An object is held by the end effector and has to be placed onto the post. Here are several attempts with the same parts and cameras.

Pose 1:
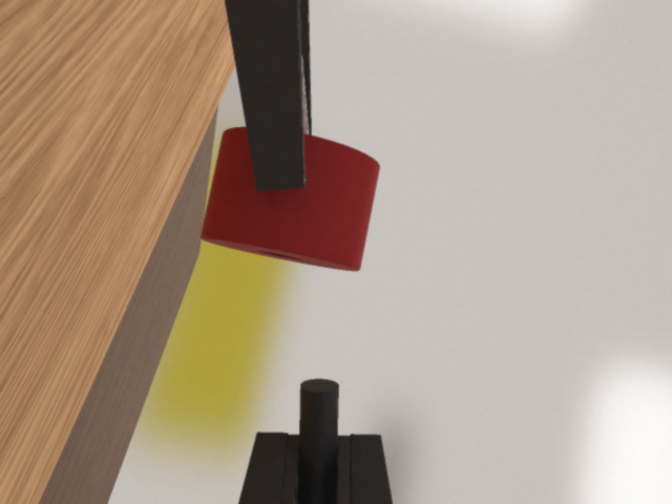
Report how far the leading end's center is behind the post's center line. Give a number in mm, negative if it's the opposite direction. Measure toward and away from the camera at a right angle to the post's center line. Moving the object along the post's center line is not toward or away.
2

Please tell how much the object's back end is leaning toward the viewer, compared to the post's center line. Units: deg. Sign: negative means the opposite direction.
-12
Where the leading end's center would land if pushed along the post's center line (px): (279, 381)

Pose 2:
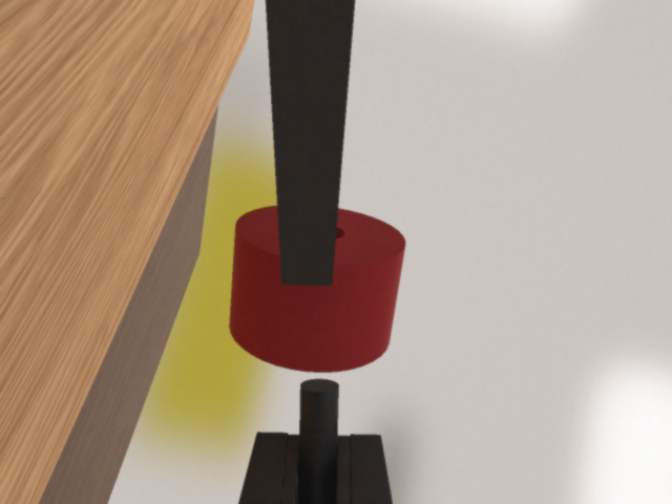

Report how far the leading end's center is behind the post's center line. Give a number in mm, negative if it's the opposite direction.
1

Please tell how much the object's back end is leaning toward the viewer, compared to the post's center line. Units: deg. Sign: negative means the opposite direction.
14
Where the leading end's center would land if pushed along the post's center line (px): (309, 383)

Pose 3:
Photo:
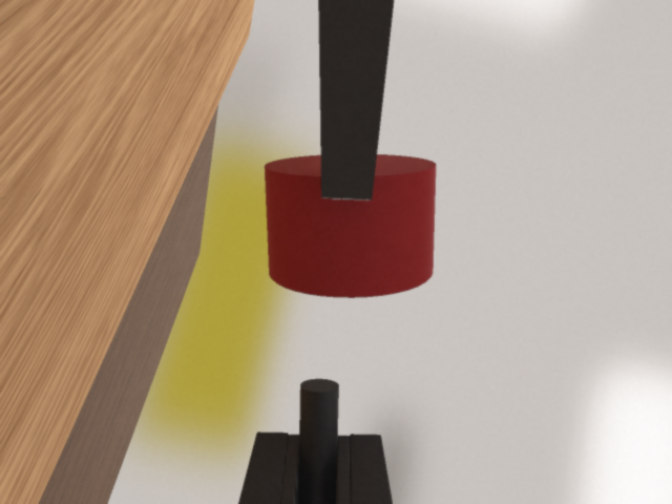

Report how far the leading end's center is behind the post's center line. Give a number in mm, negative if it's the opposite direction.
0

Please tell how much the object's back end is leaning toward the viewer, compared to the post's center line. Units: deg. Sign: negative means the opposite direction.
8
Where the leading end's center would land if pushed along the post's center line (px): (347, 385)

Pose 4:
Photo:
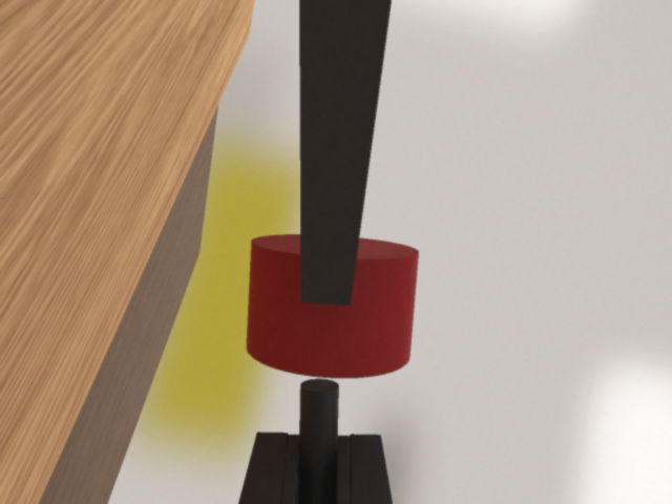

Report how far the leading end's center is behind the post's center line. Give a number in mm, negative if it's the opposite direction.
-2

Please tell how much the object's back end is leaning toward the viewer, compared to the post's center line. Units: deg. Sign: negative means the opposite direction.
0
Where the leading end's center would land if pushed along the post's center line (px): (327, 388)

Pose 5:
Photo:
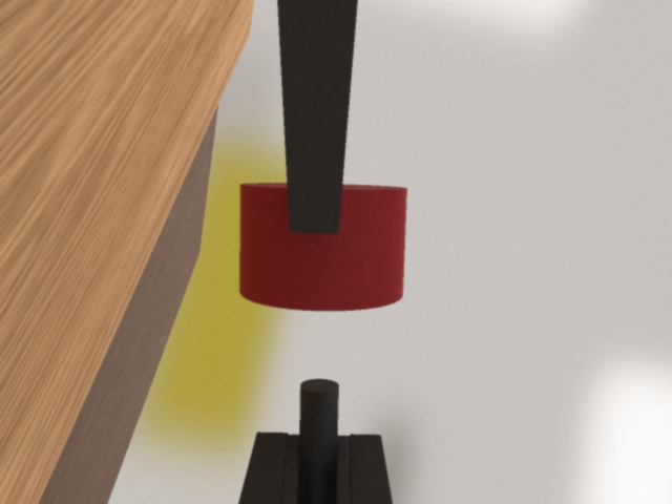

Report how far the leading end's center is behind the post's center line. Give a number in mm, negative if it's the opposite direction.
0

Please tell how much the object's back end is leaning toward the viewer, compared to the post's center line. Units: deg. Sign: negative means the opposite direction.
0
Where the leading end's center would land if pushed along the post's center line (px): (319, 385)

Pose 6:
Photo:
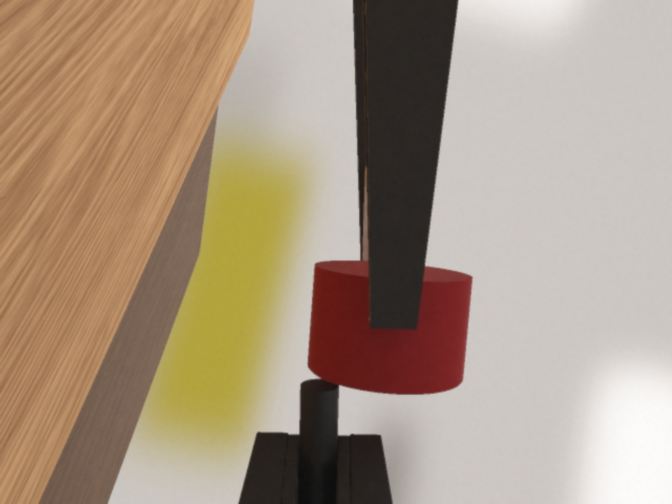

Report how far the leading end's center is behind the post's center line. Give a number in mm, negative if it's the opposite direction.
4

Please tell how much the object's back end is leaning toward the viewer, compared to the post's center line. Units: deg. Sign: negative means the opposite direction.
-3
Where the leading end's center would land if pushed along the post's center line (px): (384, 380)

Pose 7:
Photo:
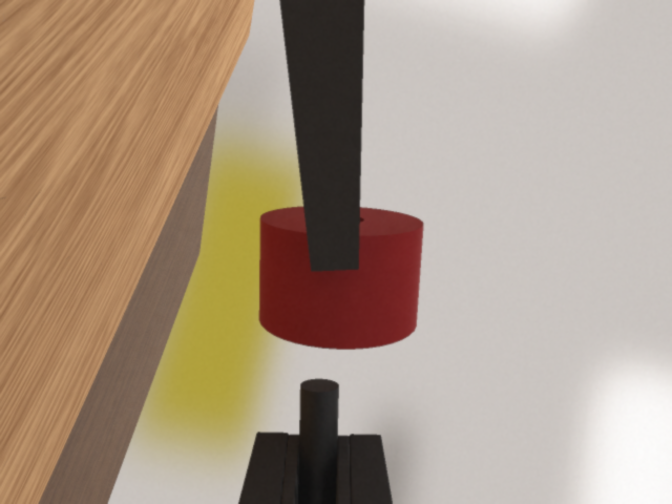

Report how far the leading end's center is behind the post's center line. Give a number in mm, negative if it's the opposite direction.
3

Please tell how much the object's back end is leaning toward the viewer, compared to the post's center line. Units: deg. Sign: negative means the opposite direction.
6
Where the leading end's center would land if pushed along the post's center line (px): (336, 379)
